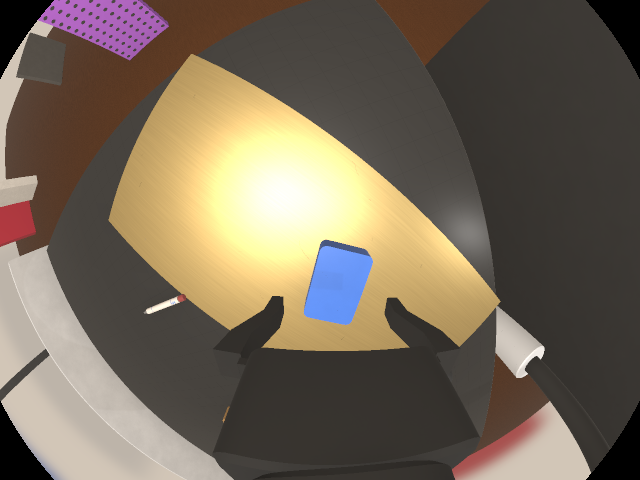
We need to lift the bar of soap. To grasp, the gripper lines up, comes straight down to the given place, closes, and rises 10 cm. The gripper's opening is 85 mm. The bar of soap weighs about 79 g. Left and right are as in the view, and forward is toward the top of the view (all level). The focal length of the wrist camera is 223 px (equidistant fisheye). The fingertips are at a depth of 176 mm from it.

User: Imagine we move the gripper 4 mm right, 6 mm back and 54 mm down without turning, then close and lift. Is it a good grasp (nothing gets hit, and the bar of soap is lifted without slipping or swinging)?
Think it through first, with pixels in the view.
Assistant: Open fingertips: (295, 283) and (375, 284)
Their height above the table: 9 mm
Way in: clear.
The fingers overlap it by 15 mm from their tips.
Width at the pads: 56 mm
Once gripped, the pads press on it about 10° from head-on.
Weight: about 79 g
Center of mass: (336, 283), 3 mm horizontally from the middle of where it's gripped
The pads can hold that.
Answer: Yes.
